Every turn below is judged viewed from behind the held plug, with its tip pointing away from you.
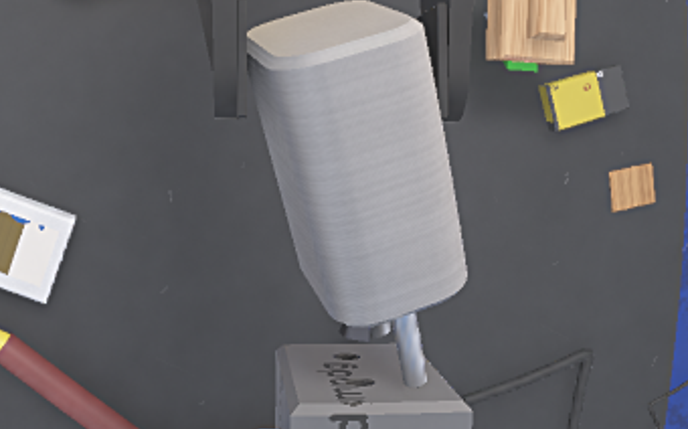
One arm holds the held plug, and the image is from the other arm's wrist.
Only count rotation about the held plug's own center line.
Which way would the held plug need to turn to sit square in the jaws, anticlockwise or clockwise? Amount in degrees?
Clockwise, 11°
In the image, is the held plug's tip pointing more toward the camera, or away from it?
Away
